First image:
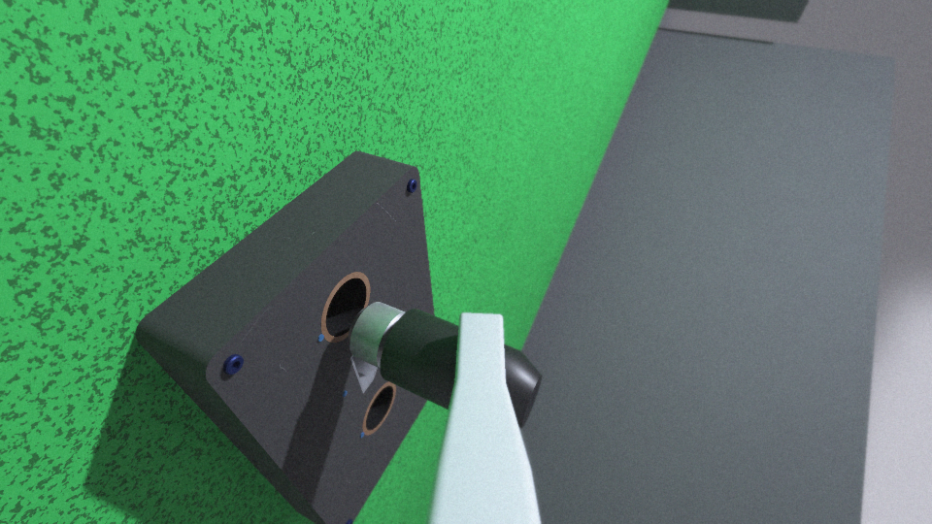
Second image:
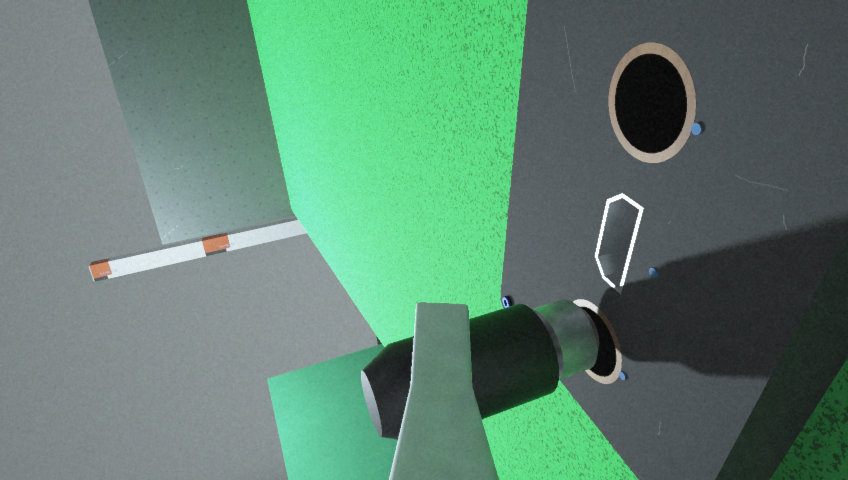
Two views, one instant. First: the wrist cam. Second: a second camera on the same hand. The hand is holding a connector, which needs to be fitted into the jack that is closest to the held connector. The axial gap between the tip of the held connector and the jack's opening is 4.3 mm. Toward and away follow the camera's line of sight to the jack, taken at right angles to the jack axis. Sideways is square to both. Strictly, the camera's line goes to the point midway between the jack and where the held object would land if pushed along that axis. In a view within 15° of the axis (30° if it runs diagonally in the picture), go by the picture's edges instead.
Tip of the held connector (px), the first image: (361, 326)
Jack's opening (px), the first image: (347, 307)
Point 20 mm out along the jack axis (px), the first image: (406, 332)
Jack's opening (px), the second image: (591, 341)
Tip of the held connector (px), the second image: (582, 331)
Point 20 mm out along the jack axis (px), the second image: (521, 365)
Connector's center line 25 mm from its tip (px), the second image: (489, 363)
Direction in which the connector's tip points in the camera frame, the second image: [0.92, -0.23, 0.31]
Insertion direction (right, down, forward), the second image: [0.92, -0.23, 0.31]
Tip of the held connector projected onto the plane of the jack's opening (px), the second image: (597, 326)
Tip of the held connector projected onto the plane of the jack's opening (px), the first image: (349, 321)
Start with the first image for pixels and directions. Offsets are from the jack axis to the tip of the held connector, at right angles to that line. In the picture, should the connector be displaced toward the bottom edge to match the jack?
No
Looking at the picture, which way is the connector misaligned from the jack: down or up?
Down
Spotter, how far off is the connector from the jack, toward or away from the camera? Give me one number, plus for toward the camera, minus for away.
-4.7 mm
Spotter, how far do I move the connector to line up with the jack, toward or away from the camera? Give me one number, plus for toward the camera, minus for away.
+4.7 mm
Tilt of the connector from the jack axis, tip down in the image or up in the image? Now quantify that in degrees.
0°
